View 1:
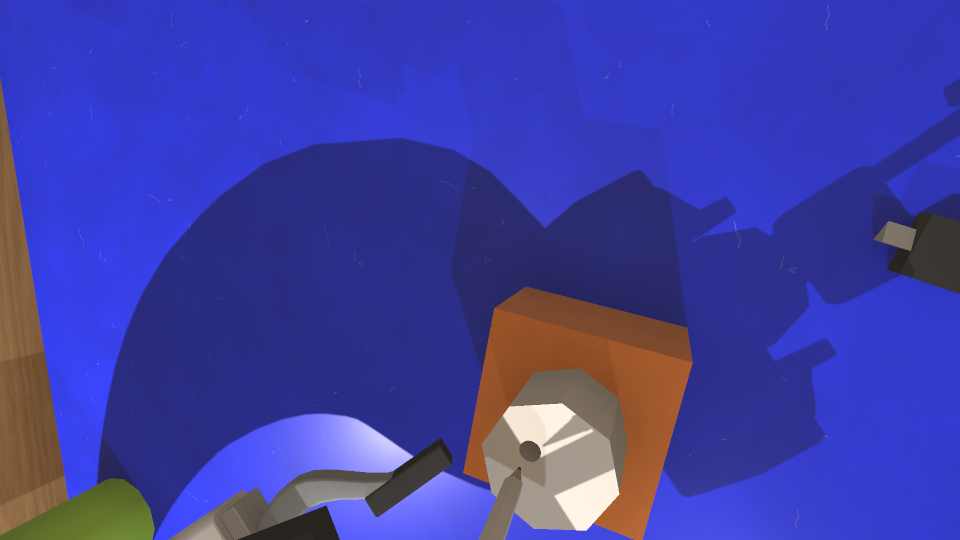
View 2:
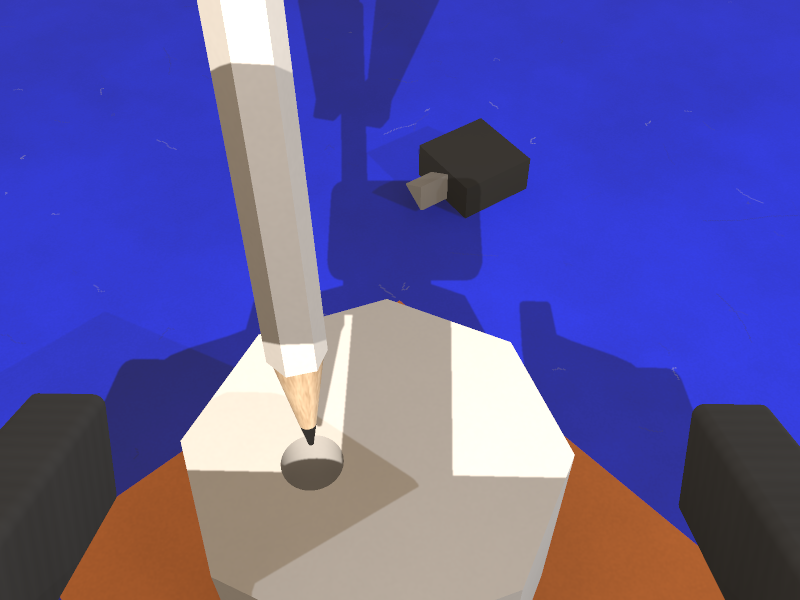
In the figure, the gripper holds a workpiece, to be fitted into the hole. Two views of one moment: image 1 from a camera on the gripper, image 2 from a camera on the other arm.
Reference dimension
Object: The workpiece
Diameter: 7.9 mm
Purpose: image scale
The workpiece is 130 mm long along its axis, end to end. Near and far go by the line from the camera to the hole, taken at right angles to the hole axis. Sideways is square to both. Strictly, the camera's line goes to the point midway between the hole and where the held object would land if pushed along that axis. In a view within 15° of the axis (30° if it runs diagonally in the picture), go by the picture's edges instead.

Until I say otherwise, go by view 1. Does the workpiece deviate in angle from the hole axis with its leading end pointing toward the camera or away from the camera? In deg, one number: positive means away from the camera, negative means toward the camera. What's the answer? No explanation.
8.9

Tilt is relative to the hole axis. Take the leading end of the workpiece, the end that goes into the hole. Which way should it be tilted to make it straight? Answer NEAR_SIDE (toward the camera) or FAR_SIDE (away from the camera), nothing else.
NEAR_SIDE

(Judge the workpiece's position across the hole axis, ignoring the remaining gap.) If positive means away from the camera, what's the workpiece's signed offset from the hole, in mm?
+3 mm

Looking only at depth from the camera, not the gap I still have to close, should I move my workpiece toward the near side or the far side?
Toward the near side.

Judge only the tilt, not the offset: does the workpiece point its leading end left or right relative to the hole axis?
left

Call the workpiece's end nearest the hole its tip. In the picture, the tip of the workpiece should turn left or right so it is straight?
right
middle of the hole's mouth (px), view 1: (530, 451)
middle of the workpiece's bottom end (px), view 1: (519, 467)
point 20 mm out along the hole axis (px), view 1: (517, 475)
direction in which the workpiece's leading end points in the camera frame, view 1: [0.24, -0.03, 0.97]
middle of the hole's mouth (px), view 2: (312, 462)
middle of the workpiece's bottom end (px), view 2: (311, 443)
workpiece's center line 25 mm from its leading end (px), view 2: (289, 307)
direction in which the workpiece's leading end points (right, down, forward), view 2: [0.04, 0.77, 0.64]
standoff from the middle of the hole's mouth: 10 mm
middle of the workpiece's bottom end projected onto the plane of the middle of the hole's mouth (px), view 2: (316, 478)
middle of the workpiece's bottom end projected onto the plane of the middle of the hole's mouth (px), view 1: (526, 455)
